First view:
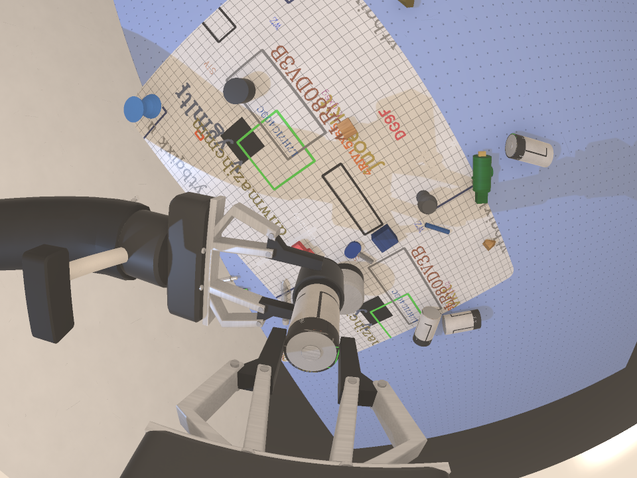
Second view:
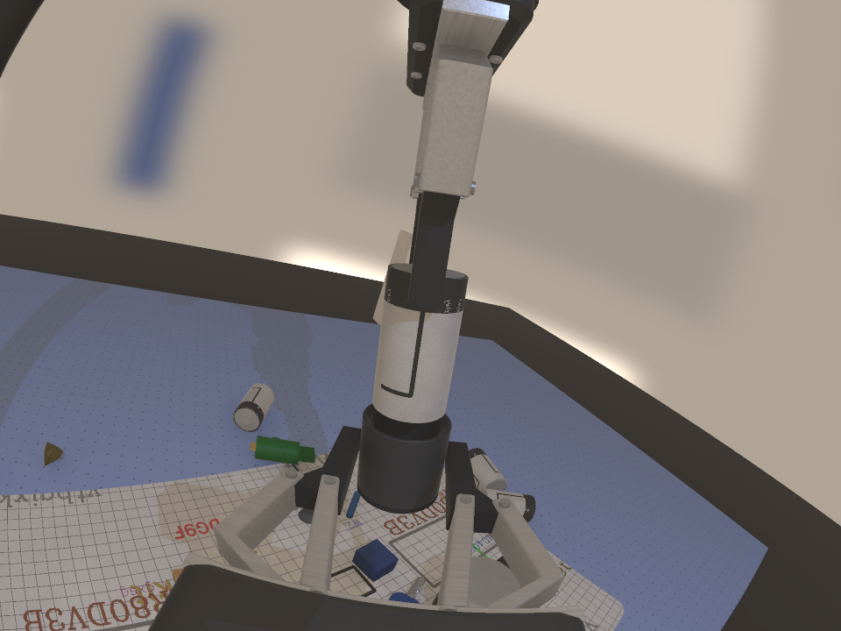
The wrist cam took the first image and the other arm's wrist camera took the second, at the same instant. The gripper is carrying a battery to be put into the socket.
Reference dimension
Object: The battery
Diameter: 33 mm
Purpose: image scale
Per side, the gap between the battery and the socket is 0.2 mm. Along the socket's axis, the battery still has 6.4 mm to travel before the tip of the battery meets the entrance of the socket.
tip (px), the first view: (317, 303)
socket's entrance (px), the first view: (318, 299)
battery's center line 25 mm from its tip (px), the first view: (315, 320)
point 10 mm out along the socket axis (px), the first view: (317, 305)
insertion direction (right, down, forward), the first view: [0.06, -0.29, 0.96]
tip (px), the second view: (409, 405)
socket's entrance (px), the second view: (407, 417)
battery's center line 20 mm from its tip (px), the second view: (414, 364)
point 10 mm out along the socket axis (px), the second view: (410, 398)
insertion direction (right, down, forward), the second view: [-0.14, 0.96, 0.24]
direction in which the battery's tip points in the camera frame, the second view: [-0.14, 0.96, 0.24]
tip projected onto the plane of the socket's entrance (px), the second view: (407, 417)
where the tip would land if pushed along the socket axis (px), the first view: (318, 299)
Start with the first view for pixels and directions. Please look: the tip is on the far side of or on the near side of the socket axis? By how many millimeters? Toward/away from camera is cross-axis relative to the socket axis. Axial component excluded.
0.1 mm to the near side
